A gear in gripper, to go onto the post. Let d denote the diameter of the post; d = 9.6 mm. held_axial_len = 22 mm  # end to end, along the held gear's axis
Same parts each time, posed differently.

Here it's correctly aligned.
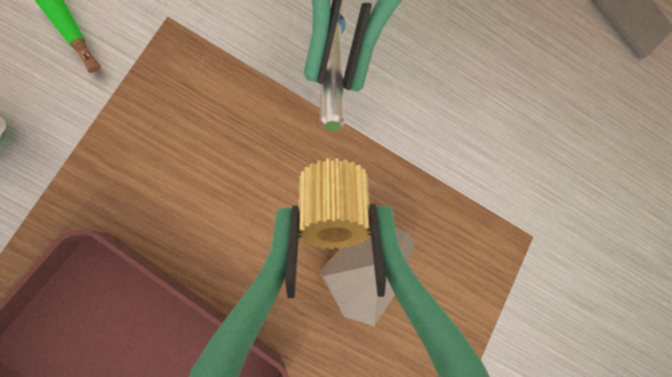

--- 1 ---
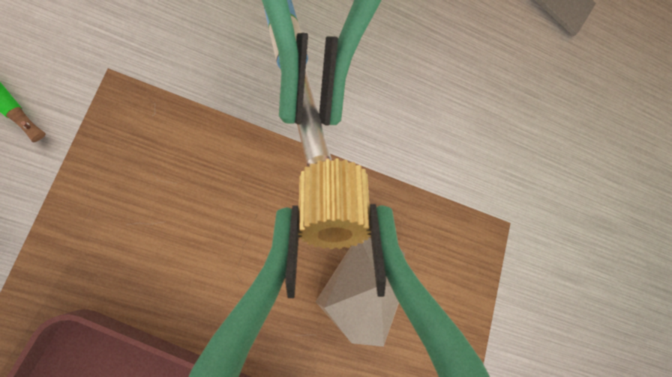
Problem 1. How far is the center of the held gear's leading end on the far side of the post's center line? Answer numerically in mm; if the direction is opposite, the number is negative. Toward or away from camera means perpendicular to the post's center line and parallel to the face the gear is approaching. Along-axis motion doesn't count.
-3
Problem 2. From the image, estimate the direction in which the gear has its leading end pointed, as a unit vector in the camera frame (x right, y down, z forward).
[-0.01, -0.87, 0.49]

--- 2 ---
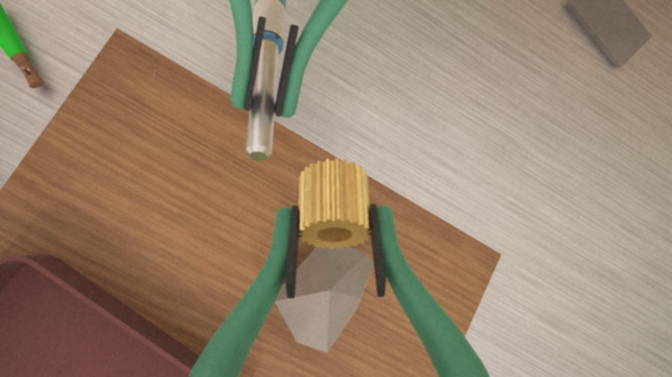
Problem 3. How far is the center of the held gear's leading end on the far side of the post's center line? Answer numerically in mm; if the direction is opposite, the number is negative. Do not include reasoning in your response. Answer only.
0
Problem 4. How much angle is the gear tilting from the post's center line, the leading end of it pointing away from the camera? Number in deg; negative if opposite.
0
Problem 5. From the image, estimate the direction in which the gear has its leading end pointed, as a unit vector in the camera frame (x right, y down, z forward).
[-0.01, -0.87, 0.49]

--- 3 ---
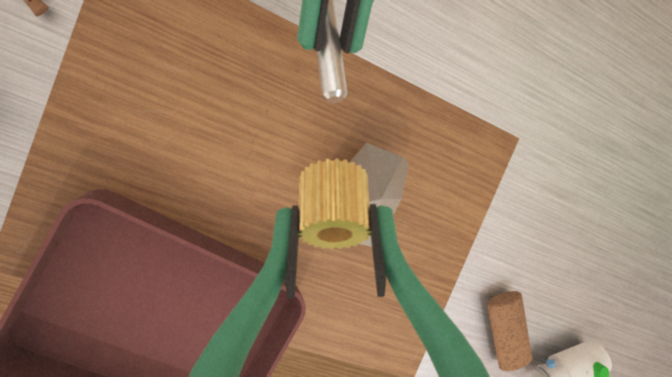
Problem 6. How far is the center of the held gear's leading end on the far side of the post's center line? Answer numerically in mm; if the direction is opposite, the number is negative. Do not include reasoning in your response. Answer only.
1
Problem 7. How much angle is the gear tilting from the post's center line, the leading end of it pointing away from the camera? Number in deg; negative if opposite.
19
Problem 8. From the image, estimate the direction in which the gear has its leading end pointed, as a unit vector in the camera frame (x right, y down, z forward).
[-0.01, -0.87, 0.49]
